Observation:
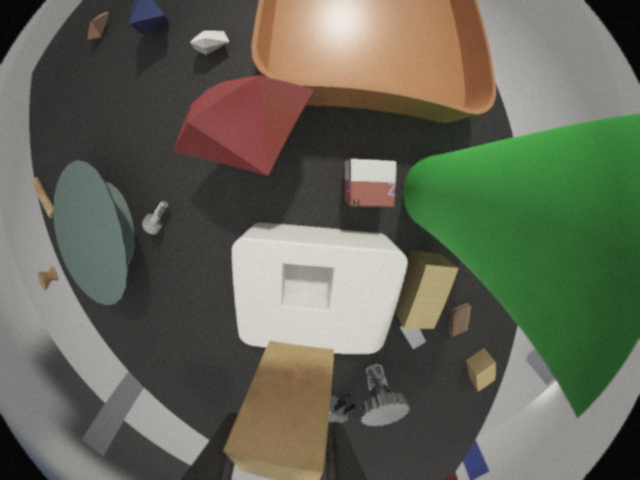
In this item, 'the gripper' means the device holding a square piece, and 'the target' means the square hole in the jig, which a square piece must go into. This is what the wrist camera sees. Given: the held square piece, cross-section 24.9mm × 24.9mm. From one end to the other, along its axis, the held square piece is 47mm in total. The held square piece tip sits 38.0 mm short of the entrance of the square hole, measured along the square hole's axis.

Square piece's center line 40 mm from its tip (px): [279, 454]
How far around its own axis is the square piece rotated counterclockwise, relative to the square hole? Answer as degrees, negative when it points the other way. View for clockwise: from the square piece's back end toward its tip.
2
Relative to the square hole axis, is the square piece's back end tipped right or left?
Left
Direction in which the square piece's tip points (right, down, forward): [0.11, -0.29, 0.95]
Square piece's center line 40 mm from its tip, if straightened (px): [294, 456]
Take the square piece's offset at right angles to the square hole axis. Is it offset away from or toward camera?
Away
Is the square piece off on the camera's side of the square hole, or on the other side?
the other side
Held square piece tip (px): [300, 365]
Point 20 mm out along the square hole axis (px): [304, 311]
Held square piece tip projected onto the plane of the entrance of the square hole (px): [304, 313]
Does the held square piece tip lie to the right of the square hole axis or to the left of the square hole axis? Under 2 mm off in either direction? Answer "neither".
neither
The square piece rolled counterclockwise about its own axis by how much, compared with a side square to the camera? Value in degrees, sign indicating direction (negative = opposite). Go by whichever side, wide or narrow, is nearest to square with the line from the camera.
7
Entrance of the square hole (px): [306, 288]
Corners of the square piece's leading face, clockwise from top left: [269, 340], [334, 348], [328, 385], [273, 377]
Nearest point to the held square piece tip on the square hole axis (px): [302, 339]
